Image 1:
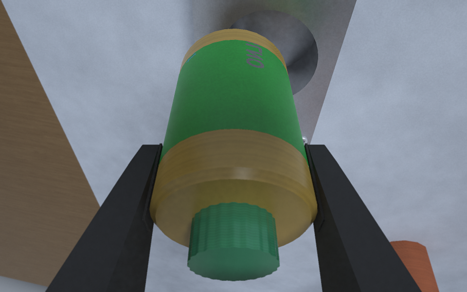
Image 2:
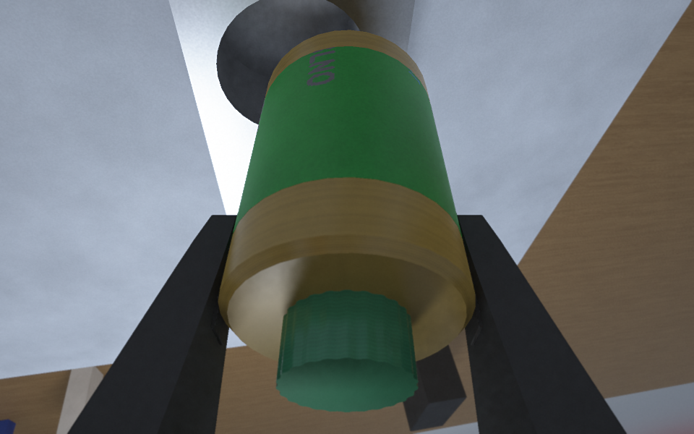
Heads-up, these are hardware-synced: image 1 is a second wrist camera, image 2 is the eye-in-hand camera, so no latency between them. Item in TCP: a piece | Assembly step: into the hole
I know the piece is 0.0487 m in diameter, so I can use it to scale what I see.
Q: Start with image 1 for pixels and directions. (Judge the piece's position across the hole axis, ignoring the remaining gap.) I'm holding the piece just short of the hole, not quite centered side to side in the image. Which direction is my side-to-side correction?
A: Rightward.
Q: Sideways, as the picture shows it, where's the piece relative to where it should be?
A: Too far left
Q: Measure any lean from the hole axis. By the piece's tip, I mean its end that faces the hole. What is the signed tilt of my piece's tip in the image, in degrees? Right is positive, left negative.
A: -11°
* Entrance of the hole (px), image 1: (267, 60)
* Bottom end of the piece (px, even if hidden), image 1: (233, 77)
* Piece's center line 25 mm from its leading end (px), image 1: (233, 113)
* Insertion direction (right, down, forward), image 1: [0.18, -0.70, 0.69]
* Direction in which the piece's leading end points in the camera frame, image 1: [0.00, -0.74, 0.67]
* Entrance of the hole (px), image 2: (294, 71)
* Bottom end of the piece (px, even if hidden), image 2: (346, 106)
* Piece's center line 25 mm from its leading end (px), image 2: (346, 159)
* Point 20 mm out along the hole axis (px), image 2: (301, 107)
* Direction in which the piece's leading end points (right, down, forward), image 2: [0.00, -0.74, 0.67]
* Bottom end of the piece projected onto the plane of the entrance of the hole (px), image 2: (336, 70)
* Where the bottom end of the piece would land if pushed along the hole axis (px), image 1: (240, 56)
